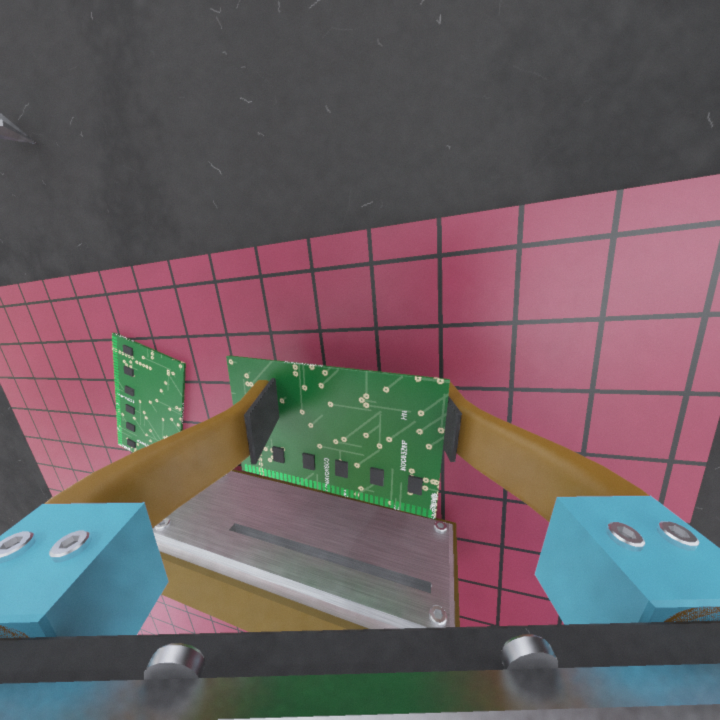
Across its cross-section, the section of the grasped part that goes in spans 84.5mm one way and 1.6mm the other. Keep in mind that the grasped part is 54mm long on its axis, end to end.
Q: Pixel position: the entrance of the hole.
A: (320, 553)
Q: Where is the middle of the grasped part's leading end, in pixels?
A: (329, 491)
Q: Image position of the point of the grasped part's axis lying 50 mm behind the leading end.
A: (324, 376)
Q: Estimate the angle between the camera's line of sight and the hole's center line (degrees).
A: 38 degrees
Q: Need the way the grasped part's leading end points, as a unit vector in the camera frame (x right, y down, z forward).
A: [0.00, 0.96, 0.29]
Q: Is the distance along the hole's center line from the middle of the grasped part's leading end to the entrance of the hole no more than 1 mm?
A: No
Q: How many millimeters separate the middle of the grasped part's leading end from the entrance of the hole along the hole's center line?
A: 23.1 mm
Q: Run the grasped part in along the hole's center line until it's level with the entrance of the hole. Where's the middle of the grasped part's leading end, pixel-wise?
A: (330, 534)
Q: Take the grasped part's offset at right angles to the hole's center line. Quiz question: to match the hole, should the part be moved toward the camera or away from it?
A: Toward it
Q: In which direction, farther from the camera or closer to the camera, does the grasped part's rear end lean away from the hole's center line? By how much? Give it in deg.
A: 0 degrees
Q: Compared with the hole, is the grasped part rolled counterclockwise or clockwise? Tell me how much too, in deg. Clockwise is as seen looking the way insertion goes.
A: Clockwise, 1 degree
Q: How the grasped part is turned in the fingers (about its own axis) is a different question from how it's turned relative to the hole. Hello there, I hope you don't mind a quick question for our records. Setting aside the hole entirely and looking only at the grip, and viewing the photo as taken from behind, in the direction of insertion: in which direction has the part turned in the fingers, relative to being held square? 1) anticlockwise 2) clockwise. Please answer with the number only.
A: 2
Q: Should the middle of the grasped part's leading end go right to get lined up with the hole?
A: No
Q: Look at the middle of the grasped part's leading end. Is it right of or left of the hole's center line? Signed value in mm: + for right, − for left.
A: 4.4
